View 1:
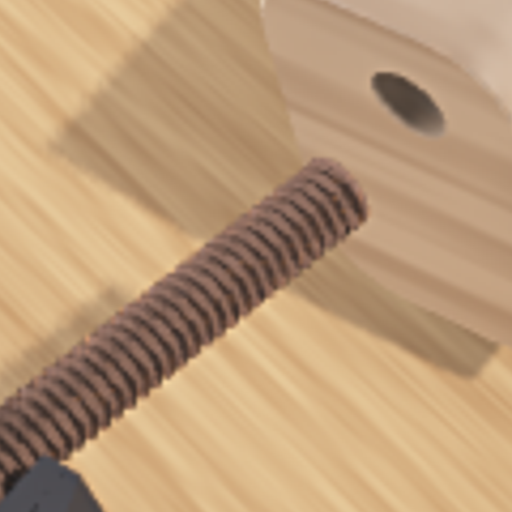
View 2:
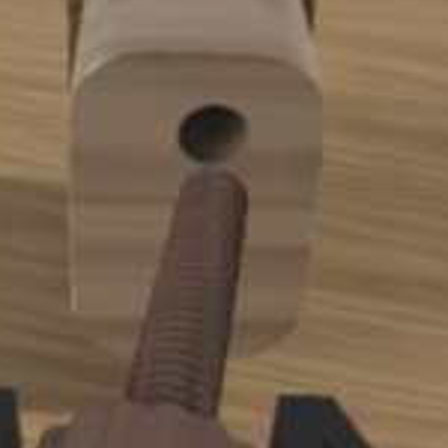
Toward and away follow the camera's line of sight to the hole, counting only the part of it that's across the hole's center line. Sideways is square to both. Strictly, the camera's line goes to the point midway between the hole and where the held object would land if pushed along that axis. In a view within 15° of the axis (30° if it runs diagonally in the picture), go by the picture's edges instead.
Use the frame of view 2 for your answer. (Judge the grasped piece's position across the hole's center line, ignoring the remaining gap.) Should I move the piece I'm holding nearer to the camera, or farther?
I should move it nearer.

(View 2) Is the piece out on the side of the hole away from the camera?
Yes

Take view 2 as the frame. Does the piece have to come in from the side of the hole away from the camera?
Yes

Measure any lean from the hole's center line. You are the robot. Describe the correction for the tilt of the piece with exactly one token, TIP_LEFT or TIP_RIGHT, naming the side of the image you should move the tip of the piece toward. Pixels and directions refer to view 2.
TIP_LEFT

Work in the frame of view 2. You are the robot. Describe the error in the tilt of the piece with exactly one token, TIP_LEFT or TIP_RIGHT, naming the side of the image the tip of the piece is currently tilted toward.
TIP_RIGHT

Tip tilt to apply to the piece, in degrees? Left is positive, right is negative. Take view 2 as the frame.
+7°

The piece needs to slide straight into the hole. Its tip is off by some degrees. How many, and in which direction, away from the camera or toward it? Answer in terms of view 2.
8 degrees, away from the camera.
